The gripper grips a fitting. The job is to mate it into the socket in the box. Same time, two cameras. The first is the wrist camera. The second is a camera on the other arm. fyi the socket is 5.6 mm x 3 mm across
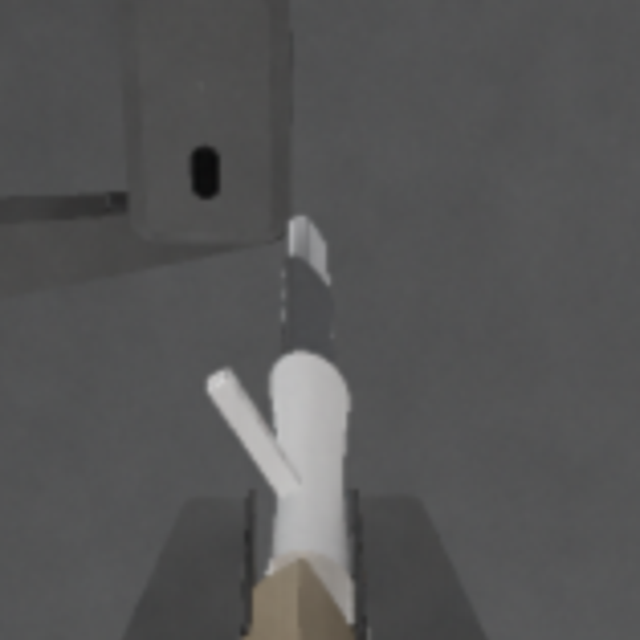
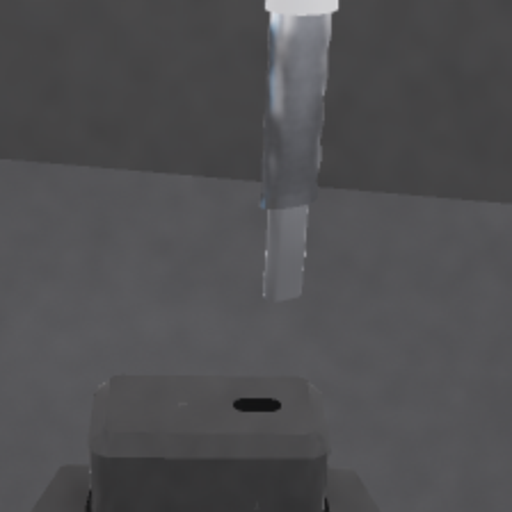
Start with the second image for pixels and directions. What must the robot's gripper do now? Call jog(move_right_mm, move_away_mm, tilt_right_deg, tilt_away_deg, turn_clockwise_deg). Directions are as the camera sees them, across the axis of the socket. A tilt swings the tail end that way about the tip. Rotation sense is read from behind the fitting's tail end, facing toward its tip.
jog(-2.3, -10.2, 0, 0, 29)

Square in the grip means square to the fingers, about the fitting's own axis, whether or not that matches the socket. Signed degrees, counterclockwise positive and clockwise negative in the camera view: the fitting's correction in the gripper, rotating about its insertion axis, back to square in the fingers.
-29°

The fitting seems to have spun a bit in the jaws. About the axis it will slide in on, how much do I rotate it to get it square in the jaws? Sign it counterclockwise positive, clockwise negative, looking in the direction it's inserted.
-29°

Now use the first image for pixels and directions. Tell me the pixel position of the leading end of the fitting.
(307, 237)

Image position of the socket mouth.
(205, 172)

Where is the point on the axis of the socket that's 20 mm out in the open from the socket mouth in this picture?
(196, 256)

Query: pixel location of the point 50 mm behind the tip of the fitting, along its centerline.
(311, 514)

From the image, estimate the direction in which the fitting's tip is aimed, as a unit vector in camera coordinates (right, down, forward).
[-0.01, -0.59, 0.81]

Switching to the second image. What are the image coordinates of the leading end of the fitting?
(282, 295)

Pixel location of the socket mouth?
(257, 405)

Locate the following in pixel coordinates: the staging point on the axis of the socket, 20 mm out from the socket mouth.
(264, 240)

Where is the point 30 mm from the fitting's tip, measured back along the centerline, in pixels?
(300, 20)

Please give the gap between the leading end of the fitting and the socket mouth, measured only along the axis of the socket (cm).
0.89 cm

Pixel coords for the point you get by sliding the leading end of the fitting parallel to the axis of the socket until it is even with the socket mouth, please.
(278, 361)

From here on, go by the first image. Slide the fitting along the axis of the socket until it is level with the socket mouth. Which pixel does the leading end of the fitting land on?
(307, 201)
